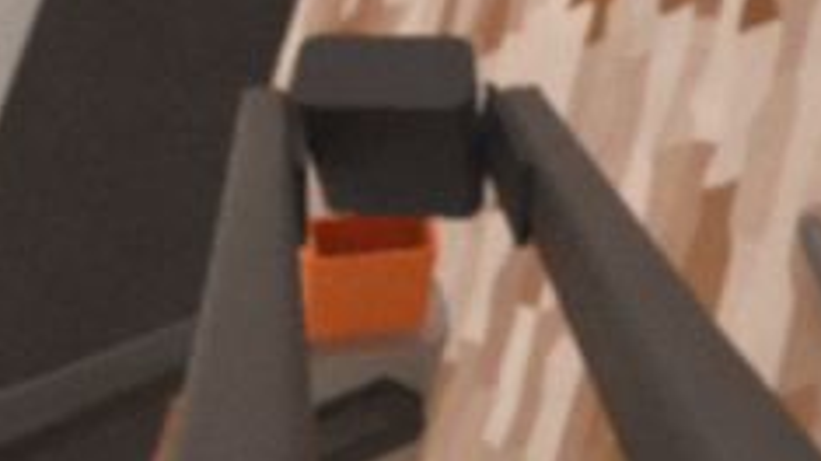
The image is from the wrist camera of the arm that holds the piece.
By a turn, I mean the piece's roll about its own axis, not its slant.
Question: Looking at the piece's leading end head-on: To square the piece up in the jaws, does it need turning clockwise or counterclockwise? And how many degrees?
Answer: 9° clockwise

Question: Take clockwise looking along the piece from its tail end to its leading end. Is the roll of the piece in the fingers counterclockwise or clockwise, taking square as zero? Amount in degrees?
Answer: 9° clockwise

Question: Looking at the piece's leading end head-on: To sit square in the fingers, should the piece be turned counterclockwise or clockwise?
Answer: Clockwise
